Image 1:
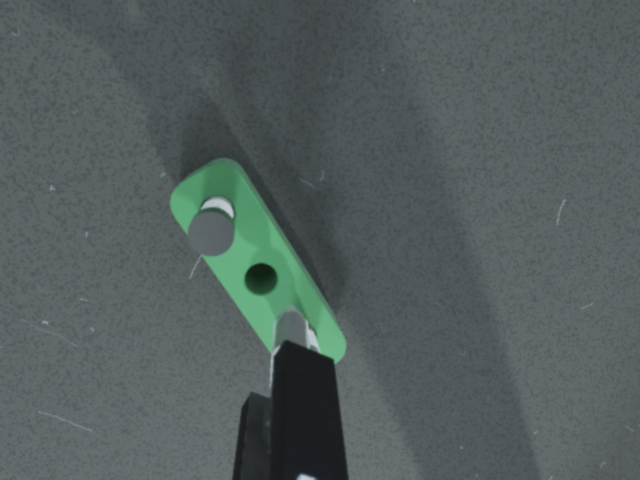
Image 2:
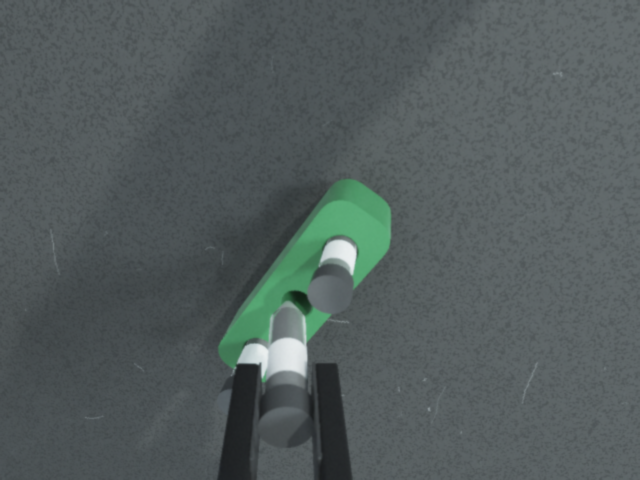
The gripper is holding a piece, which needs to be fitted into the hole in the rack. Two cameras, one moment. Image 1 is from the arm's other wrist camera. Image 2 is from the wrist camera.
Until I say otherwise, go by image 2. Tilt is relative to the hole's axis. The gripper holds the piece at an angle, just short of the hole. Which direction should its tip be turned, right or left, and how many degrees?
Right, 11 degrees

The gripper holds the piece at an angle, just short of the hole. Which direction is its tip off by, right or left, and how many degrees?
Left, 11 degrees

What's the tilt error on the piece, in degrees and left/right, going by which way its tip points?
11° left

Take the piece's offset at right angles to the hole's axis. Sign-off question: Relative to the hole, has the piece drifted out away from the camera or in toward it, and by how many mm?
In toward the camera, 13 mm

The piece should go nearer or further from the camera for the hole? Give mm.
Further, 13 mm.

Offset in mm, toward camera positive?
13 mm
